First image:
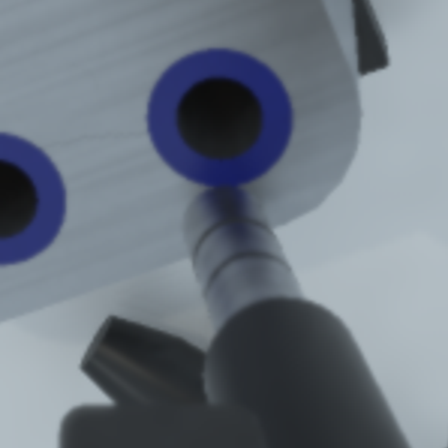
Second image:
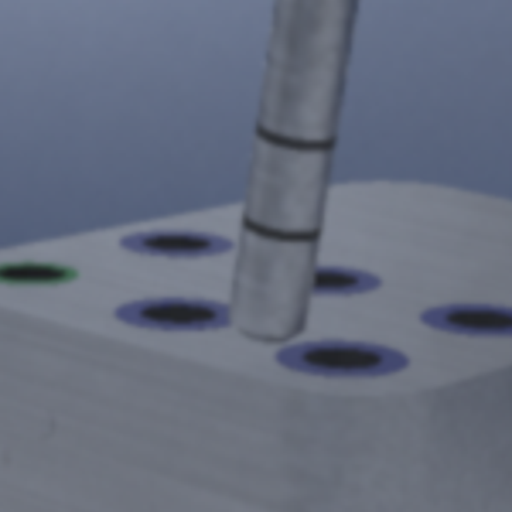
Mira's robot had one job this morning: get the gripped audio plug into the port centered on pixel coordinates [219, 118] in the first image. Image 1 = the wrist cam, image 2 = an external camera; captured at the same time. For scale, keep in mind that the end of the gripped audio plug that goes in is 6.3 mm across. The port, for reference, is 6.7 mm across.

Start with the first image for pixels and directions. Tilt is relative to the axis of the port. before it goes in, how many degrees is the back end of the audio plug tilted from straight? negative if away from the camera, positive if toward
+4°

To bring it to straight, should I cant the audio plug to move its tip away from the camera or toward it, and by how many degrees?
Tip toward the camera, 4°

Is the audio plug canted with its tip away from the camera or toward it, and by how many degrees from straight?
Tip away from the camera, 4°

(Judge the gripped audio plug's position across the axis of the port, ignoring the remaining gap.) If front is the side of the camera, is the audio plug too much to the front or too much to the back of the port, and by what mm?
Too much to the back, 7 mm.

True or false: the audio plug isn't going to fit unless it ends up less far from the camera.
True

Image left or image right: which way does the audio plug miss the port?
Image right

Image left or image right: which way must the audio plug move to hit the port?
Image left

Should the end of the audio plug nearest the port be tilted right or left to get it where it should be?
right
